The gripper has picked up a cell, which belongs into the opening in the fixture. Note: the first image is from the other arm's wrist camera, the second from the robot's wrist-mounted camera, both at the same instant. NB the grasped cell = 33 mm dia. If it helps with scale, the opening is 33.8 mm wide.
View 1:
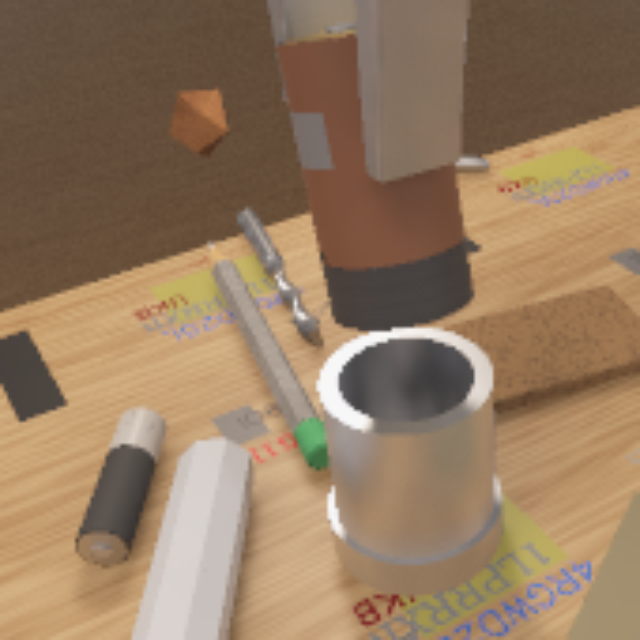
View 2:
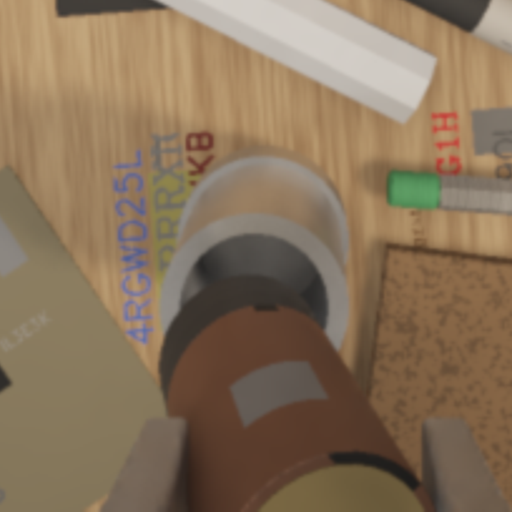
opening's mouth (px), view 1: (406, 377)
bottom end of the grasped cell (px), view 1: (403, 305)
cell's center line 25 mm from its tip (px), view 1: (384, 199)
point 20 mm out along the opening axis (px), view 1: (401, 309)
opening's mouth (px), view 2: (254, 307)
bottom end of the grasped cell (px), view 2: (240, 355)
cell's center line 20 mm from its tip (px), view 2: (263, 409)
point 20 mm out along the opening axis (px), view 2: (248, 350)
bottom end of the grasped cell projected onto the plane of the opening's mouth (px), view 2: (247, 307)
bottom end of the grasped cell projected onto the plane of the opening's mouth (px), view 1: (408, 380)

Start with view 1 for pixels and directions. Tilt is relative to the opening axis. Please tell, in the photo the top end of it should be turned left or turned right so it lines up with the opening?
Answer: right

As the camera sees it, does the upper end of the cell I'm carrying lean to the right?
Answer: No

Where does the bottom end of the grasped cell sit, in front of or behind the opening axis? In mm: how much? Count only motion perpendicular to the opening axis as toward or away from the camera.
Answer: 1 mm in front

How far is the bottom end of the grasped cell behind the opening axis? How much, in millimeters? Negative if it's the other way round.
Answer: -1

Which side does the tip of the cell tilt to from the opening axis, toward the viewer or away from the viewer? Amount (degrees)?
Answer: 14.9 deg toward

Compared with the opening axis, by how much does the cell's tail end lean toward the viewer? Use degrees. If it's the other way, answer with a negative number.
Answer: -14.9

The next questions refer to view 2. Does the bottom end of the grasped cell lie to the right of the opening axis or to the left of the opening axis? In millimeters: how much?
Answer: 1 mm left

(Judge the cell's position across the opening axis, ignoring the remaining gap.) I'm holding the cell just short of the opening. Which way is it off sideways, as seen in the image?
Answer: Left.
